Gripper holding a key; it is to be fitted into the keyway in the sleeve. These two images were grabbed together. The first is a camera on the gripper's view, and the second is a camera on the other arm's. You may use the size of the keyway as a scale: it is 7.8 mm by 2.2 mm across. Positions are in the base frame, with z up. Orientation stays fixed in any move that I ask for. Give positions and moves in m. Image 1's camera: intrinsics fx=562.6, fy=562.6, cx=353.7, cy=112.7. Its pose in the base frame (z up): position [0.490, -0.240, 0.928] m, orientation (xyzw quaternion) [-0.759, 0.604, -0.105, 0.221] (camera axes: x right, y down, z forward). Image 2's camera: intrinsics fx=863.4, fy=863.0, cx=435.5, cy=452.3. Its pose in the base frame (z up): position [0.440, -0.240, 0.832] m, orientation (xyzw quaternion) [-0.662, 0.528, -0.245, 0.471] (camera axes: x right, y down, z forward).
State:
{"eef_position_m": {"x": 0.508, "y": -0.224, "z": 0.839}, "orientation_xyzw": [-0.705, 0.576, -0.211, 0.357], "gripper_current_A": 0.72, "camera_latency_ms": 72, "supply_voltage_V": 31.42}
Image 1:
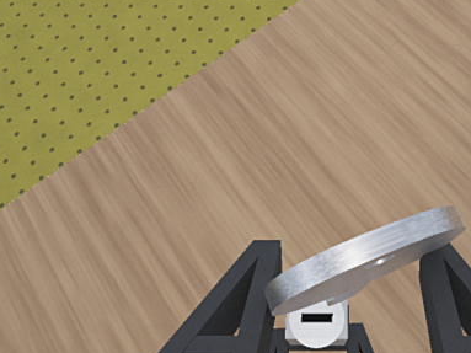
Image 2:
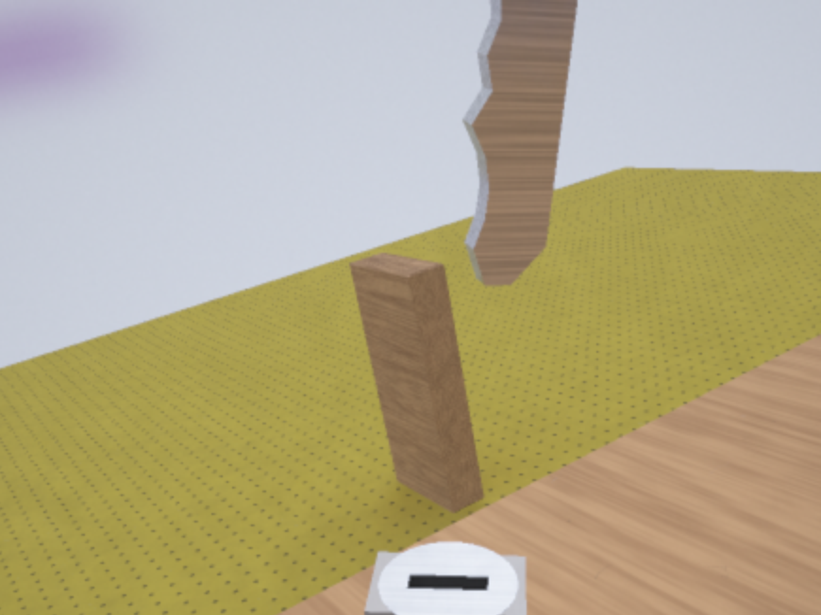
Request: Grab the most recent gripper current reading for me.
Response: 0.72 A
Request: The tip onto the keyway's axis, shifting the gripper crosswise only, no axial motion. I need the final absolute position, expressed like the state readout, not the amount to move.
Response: {"x": 0.506, "y": -0.220, "z": 0.840}
